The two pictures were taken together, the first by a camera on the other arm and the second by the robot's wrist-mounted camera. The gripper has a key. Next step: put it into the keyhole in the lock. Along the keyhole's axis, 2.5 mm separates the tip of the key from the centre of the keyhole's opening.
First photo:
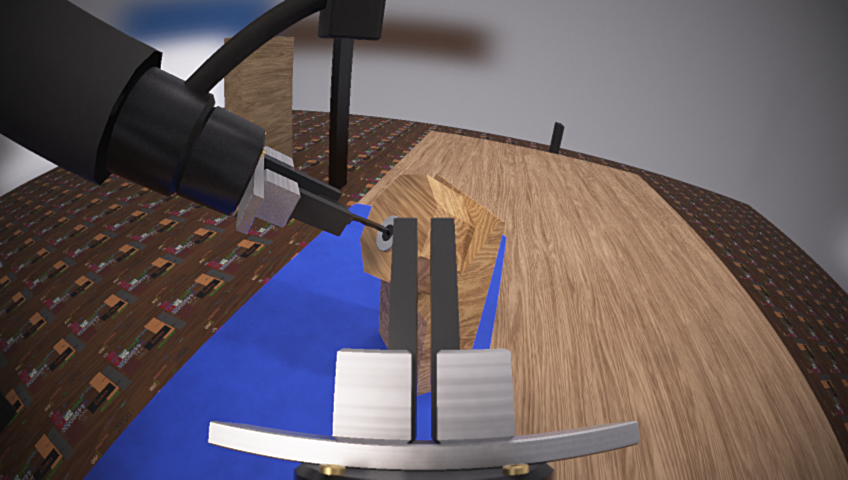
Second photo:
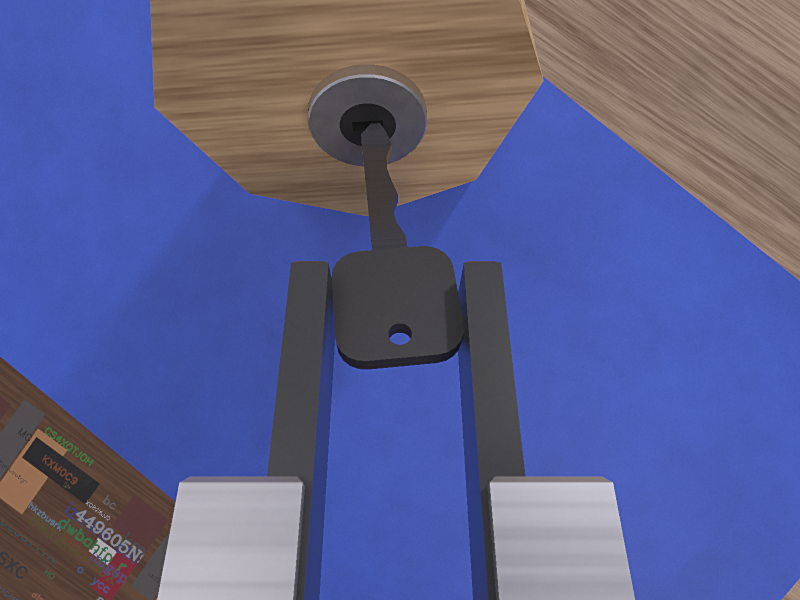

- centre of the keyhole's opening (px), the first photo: (387, 232)
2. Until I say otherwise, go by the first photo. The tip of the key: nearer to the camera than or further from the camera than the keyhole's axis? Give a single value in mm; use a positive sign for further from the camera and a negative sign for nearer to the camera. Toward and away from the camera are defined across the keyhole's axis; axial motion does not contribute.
-2.2
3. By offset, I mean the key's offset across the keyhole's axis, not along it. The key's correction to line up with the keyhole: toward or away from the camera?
Away
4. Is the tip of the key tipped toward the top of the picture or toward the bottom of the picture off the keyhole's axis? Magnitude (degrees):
up, 1°
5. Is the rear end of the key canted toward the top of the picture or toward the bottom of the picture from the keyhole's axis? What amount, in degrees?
down, 1°
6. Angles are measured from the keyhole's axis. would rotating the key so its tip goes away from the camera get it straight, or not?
no
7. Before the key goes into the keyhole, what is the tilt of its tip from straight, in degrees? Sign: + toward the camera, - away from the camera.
-4°
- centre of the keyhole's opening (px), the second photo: (367, 125)
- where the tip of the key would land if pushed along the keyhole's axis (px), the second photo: (375, 119)
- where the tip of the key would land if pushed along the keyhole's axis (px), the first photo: (389, 232)
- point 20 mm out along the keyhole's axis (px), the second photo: (368, 195)
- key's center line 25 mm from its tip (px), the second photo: (386, 218)
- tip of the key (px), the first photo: (387, 230)
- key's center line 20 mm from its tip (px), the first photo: (364, 221)
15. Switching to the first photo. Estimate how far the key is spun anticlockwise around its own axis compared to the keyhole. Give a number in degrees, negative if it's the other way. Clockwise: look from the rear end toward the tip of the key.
-3
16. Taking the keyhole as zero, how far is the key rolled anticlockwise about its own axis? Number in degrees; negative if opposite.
-3
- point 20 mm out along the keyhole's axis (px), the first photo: (364, 222)
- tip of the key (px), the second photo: (375, 128)
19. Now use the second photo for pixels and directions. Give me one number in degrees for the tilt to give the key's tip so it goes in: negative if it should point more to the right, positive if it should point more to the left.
-4°
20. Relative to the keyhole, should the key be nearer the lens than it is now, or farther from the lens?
Farther
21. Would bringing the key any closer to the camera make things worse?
Yes
